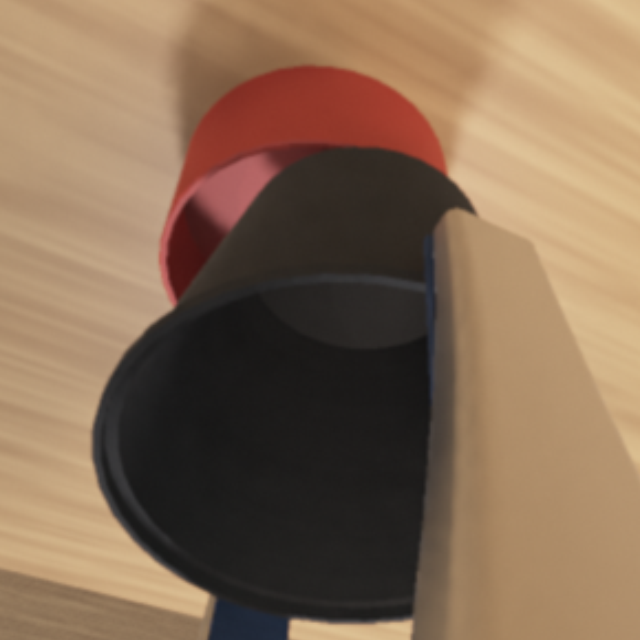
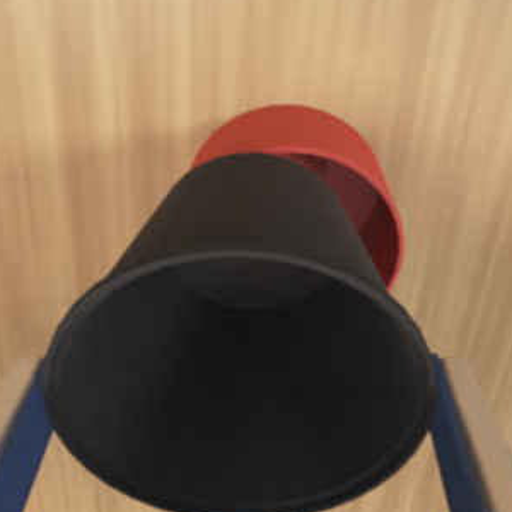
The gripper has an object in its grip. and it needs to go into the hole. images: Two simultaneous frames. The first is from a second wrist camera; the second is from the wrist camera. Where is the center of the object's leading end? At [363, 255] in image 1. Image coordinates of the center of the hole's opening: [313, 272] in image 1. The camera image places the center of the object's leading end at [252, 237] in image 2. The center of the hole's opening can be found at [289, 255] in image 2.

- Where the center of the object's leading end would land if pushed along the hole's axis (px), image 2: [252, 233]
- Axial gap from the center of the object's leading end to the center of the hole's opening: 1.8 mm
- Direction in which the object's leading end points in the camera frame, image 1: [-0.01, -0.54, 0.84]
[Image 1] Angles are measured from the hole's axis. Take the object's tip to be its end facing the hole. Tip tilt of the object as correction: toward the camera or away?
As correction, the tip should be tilted 3° toward the camera.
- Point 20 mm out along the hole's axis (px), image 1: [309, 351]
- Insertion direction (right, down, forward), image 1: [-0.06, -0.58, 0.81]
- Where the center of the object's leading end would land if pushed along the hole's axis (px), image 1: [363, 249]
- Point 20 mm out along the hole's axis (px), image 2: [292, 307]
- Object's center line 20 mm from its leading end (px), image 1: [358, 330]
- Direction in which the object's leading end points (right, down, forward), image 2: [-0.01, -0.54, 0.84]
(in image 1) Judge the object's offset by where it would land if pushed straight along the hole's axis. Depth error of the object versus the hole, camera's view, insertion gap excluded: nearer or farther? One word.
nearer
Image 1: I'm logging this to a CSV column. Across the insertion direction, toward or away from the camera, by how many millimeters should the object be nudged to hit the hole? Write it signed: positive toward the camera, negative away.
-5.2
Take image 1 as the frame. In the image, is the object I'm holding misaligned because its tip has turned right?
Yes
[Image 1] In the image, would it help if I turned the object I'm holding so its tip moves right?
No
